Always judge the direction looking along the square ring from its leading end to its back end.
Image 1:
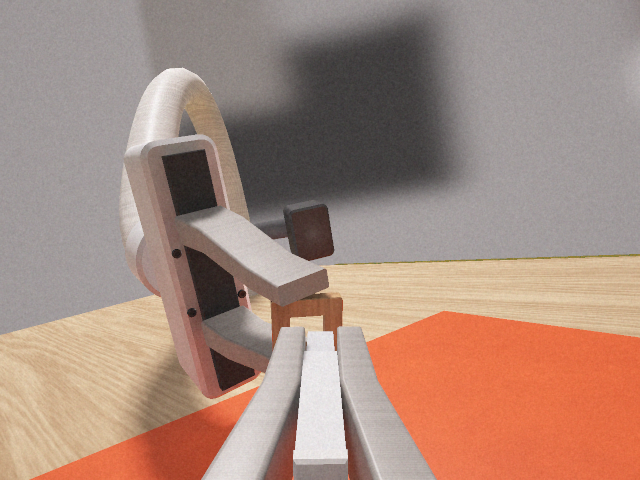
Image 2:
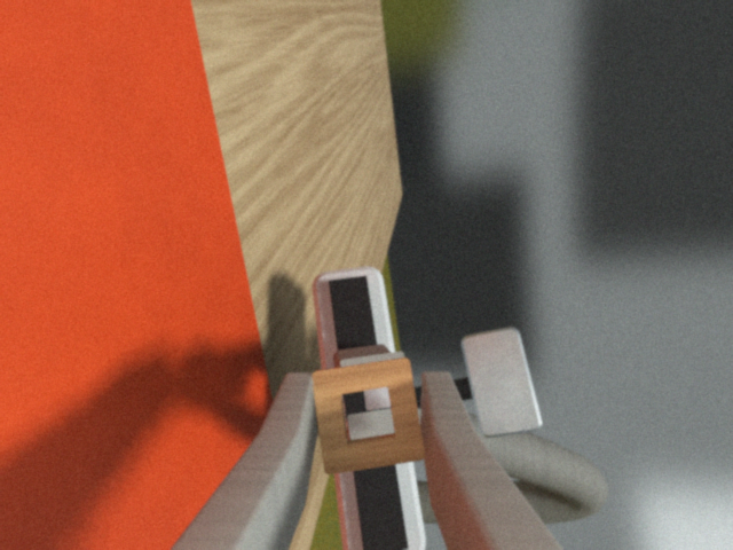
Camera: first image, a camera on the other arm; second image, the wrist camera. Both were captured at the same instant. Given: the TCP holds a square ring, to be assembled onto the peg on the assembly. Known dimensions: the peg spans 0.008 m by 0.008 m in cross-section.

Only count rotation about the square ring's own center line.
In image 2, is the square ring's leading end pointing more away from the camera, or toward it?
Away

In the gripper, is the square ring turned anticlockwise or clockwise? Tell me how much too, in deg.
8.2° clockwise

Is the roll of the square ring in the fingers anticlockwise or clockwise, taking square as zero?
Clockwise
